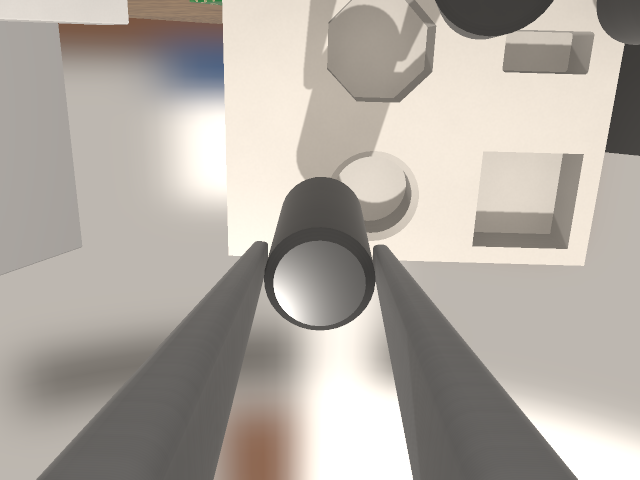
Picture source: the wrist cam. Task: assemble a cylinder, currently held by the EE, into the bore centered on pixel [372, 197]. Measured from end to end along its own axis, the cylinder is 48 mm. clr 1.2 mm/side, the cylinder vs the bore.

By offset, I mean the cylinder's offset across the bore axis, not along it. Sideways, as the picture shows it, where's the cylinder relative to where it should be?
Too far left
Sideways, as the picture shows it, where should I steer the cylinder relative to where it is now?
Further right
